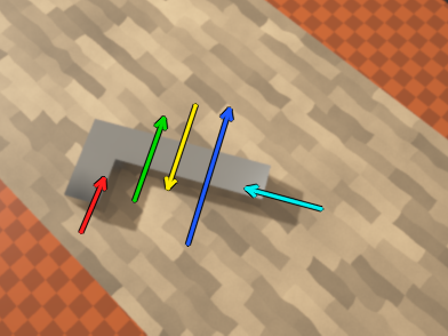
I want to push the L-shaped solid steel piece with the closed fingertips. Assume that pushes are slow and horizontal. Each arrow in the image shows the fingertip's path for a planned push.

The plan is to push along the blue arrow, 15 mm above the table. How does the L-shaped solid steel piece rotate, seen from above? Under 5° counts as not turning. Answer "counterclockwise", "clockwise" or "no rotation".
counterclockwise
